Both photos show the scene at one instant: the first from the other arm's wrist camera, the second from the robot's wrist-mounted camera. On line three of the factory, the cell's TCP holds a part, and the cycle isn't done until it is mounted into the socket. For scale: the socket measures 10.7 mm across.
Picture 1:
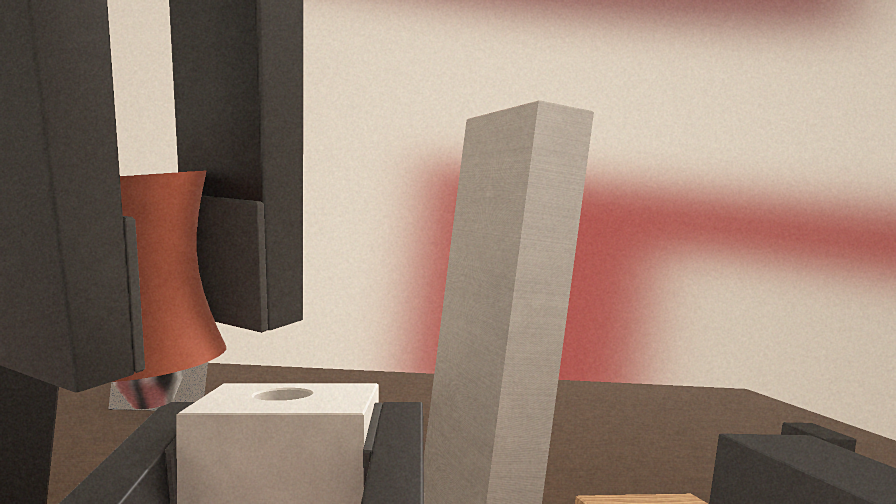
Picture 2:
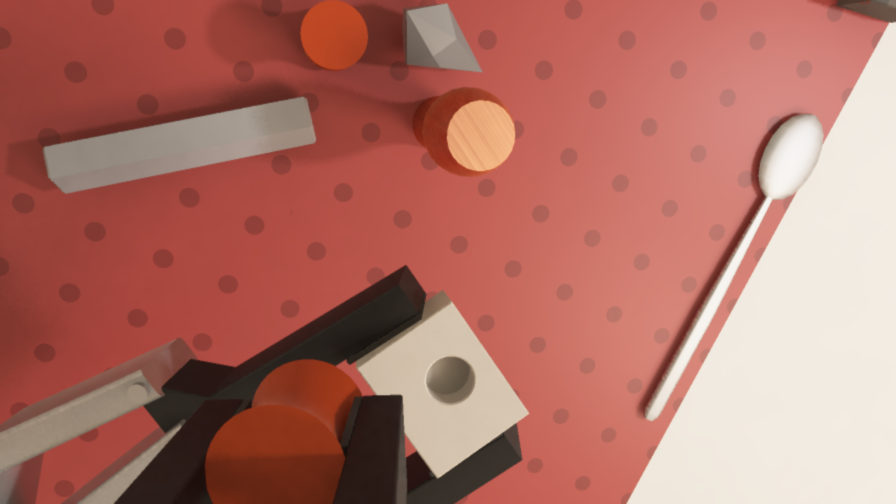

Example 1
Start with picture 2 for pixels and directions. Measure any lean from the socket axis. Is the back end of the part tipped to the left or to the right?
left
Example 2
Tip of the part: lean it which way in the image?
Left
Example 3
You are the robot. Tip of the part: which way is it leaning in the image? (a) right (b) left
a
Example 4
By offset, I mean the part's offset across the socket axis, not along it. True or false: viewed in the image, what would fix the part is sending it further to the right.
True
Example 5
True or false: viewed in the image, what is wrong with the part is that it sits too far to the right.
False
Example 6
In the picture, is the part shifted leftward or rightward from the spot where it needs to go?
It's shifted leftward.
